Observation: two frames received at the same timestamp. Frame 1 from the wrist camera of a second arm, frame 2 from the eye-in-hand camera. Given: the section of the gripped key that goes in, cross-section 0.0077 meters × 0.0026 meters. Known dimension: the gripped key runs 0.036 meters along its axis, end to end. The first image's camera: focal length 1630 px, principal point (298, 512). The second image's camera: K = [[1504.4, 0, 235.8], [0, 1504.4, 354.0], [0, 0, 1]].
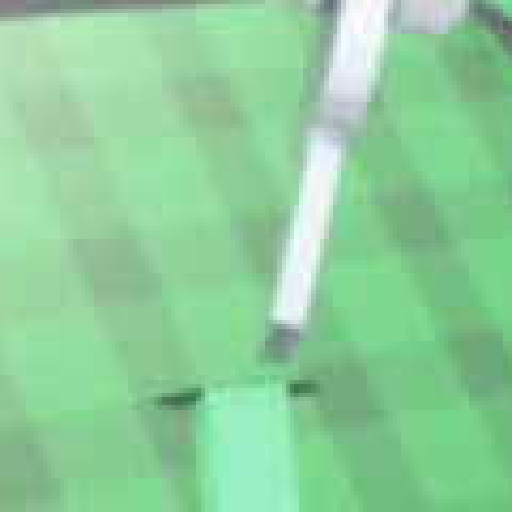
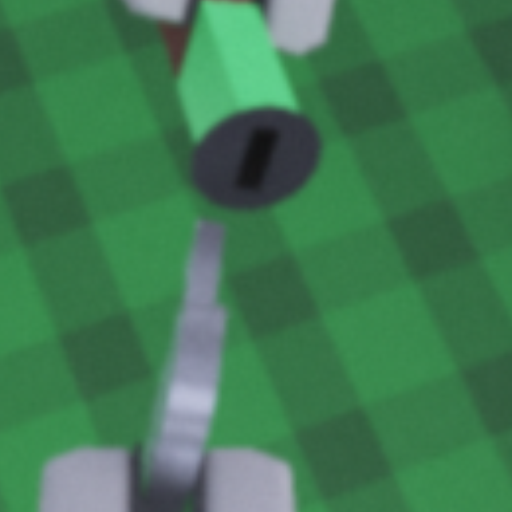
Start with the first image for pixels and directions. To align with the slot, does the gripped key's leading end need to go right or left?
Left
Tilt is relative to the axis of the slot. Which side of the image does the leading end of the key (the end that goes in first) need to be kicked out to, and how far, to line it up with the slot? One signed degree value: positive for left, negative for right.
-18°
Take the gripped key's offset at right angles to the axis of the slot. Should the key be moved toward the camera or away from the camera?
toward the camera
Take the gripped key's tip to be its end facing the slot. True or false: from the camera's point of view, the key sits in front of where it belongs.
False
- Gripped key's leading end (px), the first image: (272, 362)
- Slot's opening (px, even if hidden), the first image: (238, 395)
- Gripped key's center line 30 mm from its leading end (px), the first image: (347, 29)
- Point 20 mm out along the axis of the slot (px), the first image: (214, 154)
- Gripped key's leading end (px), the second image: (206, 234)
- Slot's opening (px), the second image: (256, 159)
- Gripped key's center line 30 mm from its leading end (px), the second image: (176, 437)
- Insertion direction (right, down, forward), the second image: [-0.22, -0.72, 0.66]
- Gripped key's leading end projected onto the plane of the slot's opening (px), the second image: (199, 211)
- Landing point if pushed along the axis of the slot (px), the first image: (276, 402)
